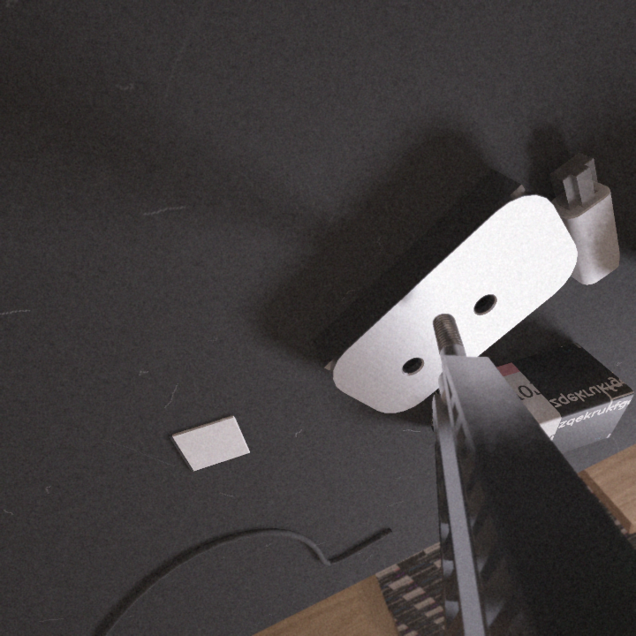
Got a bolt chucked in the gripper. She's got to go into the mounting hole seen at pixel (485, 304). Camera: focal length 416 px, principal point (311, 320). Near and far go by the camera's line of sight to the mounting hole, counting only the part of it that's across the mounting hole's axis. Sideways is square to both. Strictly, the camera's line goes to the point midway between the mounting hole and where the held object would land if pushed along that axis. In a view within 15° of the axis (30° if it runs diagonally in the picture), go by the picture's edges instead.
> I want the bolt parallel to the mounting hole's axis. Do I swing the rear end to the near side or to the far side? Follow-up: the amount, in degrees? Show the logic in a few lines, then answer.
Tip at (443, 321)
10 mm back along its center line: (448, 340)
If it were straight, that would be at (459, 339)
The difference has a component of 4.6 px to the near side
At about 1.93 px/mm, that's 4.6 / 1.93 = 2.4 mm
Its rear end leans asin(2.4 / 10) = 14° that way, so its tip points to the far side
So: 14 degrees to the far side
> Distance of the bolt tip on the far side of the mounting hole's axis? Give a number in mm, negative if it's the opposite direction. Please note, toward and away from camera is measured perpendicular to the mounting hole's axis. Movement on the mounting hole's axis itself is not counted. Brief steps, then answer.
Tip at (443, 321), mounting hole at (485, 304)
Gap along the axis ≈ 8.2 mm
Pushed straight in, it lands at (431, 307)
Its miss has a component of 32.3 px to the near side
Scale that way ≈ 1.79 px/mm
Offset = 32.3 / 1.79 = 18.0 mm
So: -18.0
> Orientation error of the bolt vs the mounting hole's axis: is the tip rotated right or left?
Right
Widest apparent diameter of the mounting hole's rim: 24 px
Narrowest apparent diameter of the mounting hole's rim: 14 px
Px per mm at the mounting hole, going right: 2.8
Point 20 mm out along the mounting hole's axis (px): (519, 338)
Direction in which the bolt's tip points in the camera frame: [0.08, -0.61, 0.79]
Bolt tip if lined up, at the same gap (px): (498, 317)
